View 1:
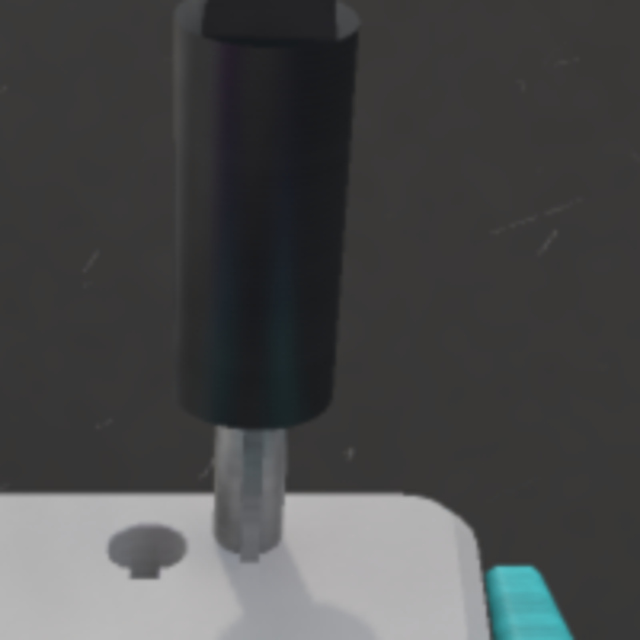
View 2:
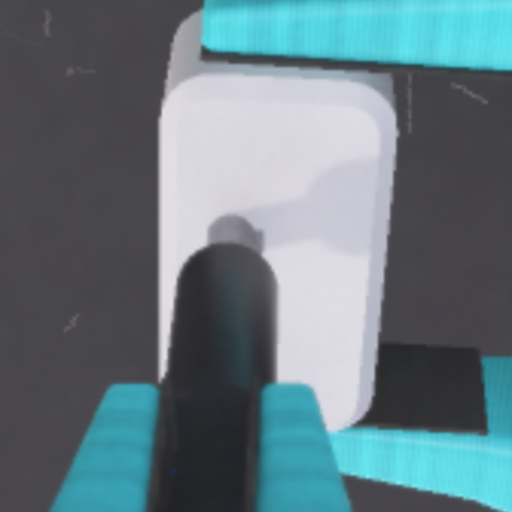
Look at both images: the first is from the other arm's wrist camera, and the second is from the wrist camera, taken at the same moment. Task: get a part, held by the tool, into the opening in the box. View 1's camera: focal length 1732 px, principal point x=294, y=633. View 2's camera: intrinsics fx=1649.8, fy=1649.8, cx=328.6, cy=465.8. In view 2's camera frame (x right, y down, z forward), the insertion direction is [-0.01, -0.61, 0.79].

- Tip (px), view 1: x=247, y=535
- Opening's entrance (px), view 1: x=147, y=546
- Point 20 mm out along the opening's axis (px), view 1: x=127, y=243
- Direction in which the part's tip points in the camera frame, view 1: [-0.05, 0.78, 0.63]
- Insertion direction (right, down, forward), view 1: [0.00, 0.78, 0.62]
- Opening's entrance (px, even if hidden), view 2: x=238, y=293
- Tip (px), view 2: x=231, y=235
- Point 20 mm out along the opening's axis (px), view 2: x=230, y=424
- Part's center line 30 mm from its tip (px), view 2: x=218, y=424
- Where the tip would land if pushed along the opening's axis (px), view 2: x=231, y=233
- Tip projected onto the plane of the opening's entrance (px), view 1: x=247, y=538
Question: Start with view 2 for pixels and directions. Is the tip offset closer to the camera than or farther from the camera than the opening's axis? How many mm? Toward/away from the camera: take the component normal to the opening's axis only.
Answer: Closer, 6 mm
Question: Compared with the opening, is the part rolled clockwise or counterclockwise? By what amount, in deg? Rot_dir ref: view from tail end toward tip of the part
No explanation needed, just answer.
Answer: Counterclockwise, 3 degrees
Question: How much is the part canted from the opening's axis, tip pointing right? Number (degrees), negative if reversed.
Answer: 0
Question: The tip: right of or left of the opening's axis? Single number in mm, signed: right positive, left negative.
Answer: -1
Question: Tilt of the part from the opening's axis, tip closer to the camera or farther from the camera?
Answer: Farther
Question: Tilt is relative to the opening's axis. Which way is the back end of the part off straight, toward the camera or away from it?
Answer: Toward the camera, by 3°.
